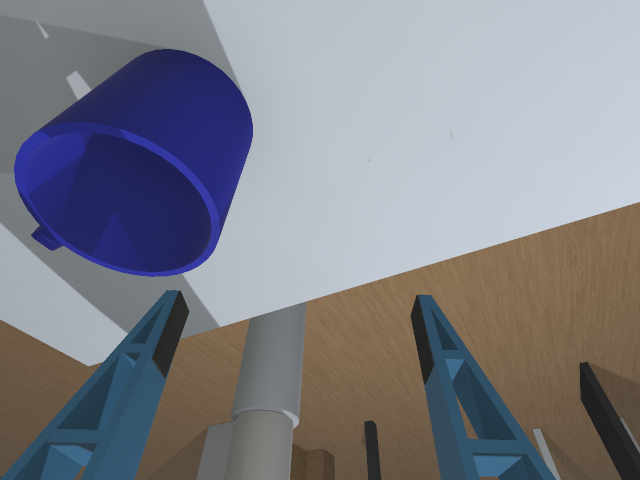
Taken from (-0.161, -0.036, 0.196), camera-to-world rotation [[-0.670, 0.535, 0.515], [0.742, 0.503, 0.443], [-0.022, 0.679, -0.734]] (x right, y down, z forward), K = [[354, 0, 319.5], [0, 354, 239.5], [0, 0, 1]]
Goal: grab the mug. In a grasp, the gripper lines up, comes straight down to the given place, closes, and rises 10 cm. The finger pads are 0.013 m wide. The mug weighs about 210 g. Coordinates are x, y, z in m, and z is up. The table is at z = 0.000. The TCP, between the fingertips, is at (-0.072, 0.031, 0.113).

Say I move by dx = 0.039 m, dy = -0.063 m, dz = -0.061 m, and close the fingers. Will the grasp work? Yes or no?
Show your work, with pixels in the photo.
Open fingertips: (68, 181) and (246, 183)
Their height above the table: 0.052 m
Way in: clear.
The fingers overlap it by 0.034 m from their tips.
Width at the pads: 0.077 m
Once gripped, the pads press on it head-on.
Weight: about 210 g
Center of mass: (156, 157), 0.008 m horizontally from the middle of where it's gripped
The pads can hold that.
Answer: Yes

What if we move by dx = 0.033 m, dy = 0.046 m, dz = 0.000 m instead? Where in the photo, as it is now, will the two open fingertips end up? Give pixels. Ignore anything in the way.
(237, 370) and (416, 374)

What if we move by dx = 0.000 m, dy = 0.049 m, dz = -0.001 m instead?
(285, 345) and (481, 349)
